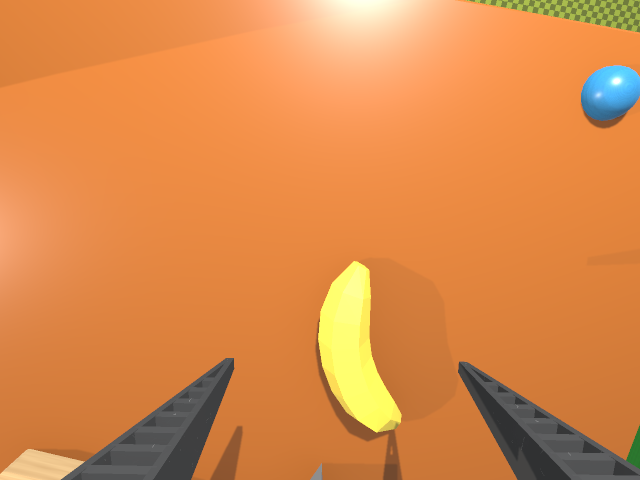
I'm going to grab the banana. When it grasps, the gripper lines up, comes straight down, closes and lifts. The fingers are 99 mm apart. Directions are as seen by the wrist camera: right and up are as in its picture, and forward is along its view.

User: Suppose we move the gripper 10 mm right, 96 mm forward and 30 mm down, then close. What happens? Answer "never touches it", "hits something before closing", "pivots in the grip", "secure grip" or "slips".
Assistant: secure grip

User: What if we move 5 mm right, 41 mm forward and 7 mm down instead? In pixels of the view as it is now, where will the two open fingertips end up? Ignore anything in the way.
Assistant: (261, 349) and (438, 352)

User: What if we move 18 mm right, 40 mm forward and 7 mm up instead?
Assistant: (283, 324) and (460, 327)
